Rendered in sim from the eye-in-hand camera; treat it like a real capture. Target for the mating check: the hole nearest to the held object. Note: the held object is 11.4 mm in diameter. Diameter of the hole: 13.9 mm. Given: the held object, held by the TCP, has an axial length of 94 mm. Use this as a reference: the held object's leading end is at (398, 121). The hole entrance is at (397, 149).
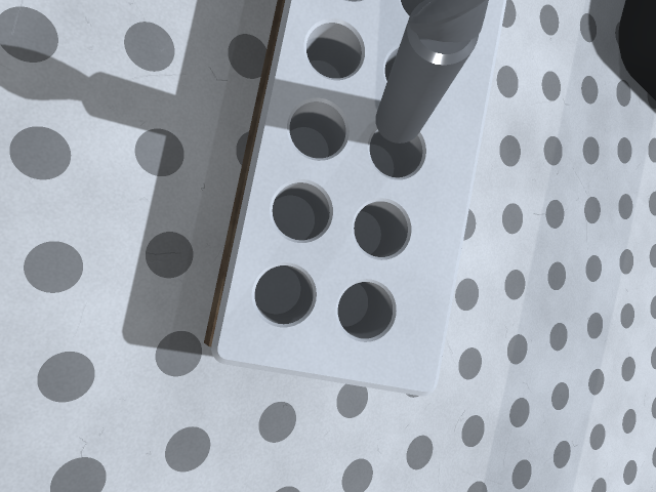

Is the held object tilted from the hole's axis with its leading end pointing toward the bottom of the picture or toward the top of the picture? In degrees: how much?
4° down
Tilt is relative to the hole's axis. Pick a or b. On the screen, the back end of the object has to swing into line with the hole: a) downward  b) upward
a
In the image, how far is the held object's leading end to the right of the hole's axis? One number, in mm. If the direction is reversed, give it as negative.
-0.8
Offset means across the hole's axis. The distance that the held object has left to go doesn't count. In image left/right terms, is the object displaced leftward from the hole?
Yes
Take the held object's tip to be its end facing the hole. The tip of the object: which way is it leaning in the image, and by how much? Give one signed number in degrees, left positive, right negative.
-9°
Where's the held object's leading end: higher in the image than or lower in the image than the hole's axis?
higher
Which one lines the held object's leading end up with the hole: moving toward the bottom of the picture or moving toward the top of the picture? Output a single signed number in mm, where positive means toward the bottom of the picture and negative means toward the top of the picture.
5.9
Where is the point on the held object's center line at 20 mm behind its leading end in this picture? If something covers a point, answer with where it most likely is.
(415, 86)
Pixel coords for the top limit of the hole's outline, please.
(397, 121)
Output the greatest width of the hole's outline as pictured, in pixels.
56
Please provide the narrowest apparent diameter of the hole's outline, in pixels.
52
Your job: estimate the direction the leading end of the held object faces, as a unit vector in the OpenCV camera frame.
[-0.03, 0.10, 0.99]
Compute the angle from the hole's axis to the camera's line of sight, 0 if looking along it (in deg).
23
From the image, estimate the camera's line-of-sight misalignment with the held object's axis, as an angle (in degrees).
22
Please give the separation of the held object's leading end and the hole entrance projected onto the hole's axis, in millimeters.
3.4
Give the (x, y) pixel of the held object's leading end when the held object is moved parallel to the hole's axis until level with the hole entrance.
(394, 125)
